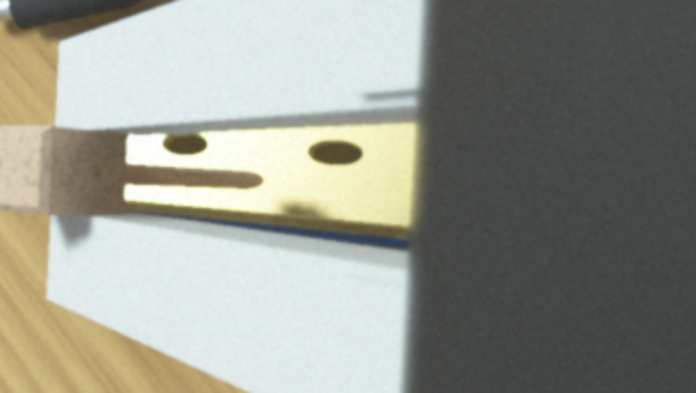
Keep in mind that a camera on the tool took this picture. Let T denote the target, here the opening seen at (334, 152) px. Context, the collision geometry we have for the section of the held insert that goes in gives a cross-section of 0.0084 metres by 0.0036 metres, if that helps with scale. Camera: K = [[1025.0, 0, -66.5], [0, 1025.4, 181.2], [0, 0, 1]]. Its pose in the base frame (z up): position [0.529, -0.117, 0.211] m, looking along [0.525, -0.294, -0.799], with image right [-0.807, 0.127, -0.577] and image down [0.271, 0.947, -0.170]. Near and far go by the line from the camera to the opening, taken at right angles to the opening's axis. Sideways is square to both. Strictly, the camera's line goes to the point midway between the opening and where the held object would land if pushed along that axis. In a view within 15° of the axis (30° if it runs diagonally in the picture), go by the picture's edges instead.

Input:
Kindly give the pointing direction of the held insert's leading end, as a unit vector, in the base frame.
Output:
[-0.20, -0.09, -0.97]
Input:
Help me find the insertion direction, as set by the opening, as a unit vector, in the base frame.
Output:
[0.00, 0.00, -1.00]
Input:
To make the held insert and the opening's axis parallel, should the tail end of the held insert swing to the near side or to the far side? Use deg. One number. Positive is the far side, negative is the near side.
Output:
-4
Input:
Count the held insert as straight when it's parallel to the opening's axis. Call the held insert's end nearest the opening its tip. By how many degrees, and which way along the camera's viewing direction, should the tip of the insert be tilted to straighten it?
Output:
4° away from the camera
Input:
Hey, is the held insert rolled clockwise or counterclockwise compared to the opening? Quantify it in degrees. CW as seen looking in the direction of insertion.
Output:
counterclockwise, 1 deg
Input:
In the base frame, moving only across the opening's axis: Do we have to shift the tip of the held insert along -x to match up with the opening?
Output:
yes
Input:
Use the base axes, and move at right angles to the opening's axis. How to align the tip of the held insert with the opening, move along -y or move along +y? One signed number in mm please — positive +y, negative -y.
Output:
-3
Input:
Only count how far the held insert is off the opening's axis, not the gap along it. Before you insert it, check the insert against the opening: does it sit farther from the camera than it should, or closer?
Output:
Farther
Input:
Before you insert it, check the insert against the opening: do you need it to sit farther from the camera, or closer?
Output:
Closer
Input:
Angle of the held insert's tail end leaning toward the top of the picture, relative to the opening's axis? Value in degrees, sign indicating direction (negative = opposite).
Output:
-12
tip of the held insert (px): (242, 179)
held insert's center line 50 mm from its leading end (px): (65, 171)
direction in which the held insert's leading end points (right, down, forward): [0.71, 0.02, 0.70]
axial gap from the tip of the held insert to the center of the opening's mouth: 10 mm
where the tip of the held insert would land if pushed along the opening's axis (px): (260, 189)
